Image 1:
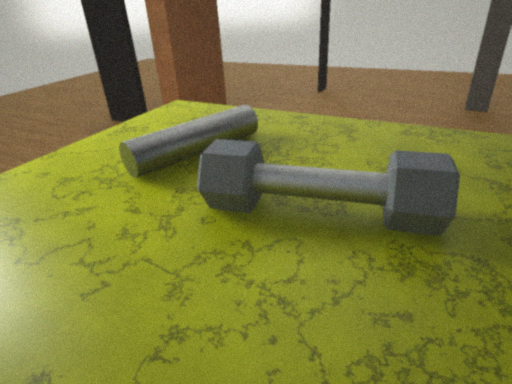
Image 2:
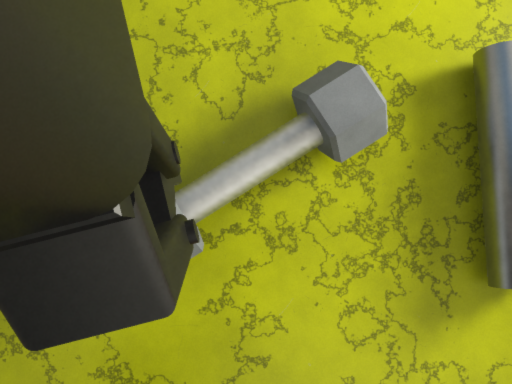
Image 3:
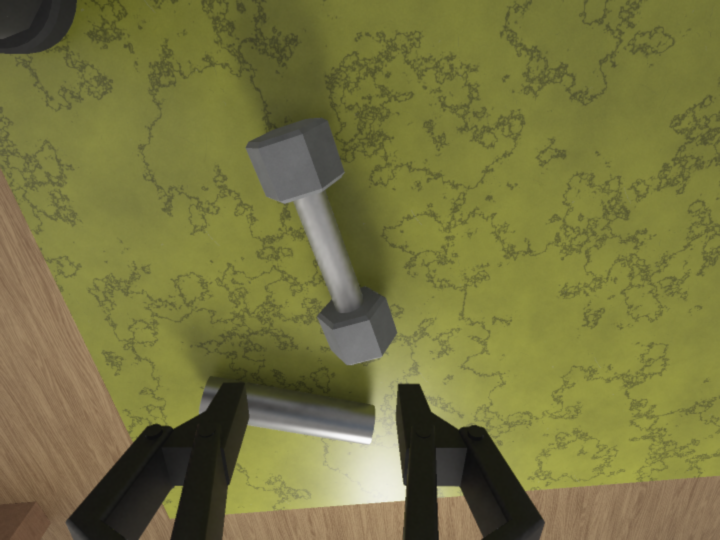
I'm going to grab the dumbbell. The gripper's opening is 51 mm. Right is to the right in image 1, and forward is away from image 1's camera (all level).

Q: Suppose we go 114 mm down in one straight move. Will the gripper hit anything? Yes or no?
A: No
